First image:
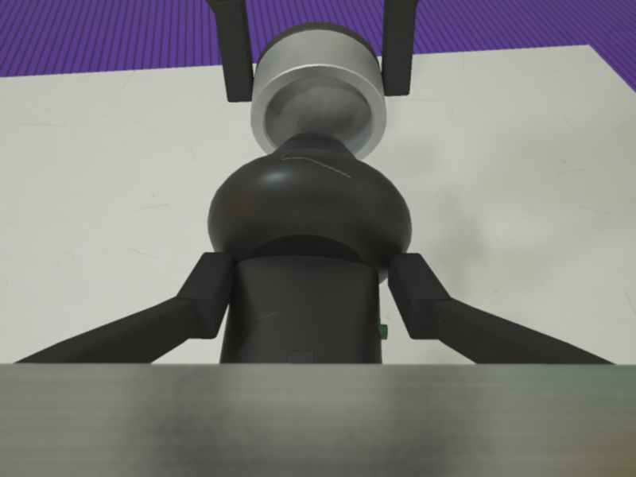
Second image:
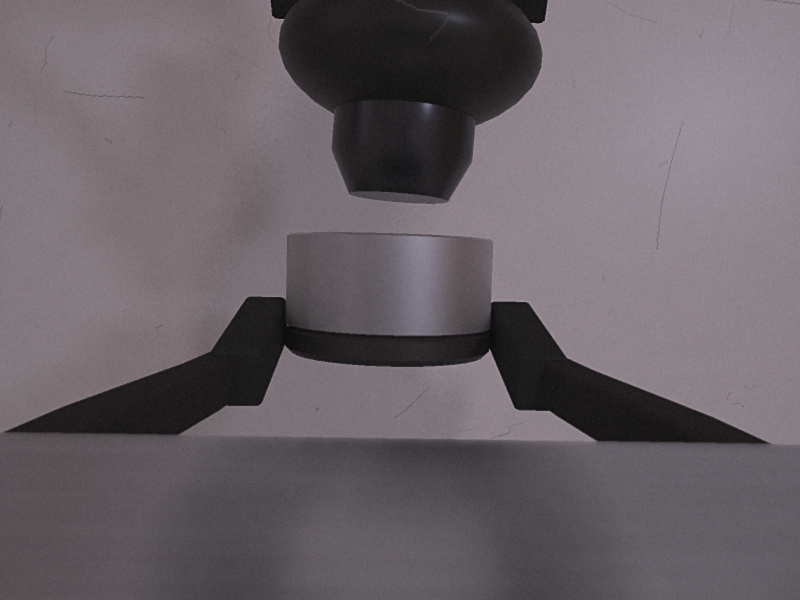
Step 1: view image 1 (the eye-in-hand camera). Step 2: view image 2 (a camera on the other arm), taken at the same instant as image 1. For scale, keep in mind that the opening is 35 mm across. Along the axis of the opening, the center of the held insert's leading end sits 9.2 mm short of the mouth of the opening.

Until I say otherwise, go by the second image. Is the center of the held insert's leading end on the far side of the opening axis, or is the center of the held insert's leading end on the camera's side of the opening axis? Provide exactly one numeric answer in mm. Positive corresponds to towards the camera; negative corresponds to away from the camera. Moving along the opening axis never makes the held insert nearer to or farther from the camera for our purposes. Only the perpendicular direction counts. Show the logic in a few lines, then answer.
The second image: tip at (398, 197), opening at (390, 237)
The first image: tip at (314, 158), opening at (318, 124)
Let g be the gap along the axis, d the offset away from the second image's camera, and s the offset to the right in the second image
s ≈ 1.5 mm
In the second image it looks 9.0 mm out along the axis: 1.0 g - 0.04 d = 9.0
In the first image it looks 10.6 mm out along the axis: 0.64 g + 0.77 d = 10.6
Solving: g = 9.2 mm, d = 6.1 mm
Answer: -6.1
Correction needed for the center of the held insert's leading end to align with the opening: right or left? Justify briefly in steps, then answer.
Tip at (398, 197), opening at (390, 237)
Gap along the axis ≈ 9.2 mm
Pushed straight in, it lands at (397, 238)
Its miss has a component of 6.9 px right
Scale that way ≈ 4.51 px/mm
Offset = 6.9 / 4.51 = 1.5 mm
Answer: Left
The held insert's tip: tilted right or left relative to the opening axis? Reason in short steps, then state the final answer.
Tip at (398, 197)
30 mm back along its center line: (409, 62)
If it were straight, that would be at (402, 62)
The difference has a component of 6.9 px right
At about 4.48 px/mm, that's 6.9 / 4.48 = 1.5 mm
Its back end leans asin(1.5 / 30) = 3° that way, so its tip points left
Answer: Left
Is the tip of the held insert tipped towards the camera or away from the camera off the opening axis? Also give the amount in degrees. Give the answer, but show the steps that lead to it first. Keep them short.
Tip at (398, 197)
30 mm back along its center line: (409, 62)
If it were straight, that would be at (402, 62)
The difference has a component of 0.2 px towards the camera
At about 1.37 px/mm, that's 0.2 / 1.37 = 0.1 mm
Its back end leans asin(0.1 / 30) = 0° that way
Answer: 0°
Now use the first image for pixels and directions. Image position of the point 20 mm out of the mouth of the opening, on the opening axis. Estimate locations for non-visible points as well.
(319, 167)
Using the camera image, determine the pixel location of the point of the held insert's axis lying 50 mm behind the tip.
(305, 288)
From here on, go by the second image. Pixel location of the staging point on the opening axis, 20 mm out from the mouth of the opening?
(393, 144)
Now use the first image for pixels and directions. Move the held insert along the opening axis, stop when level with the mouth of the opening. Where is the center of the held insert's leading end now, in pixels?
(314, 139)
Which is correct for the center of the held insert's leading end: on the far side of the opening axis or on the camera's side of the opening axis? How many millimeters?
Far side, 6.2 mm
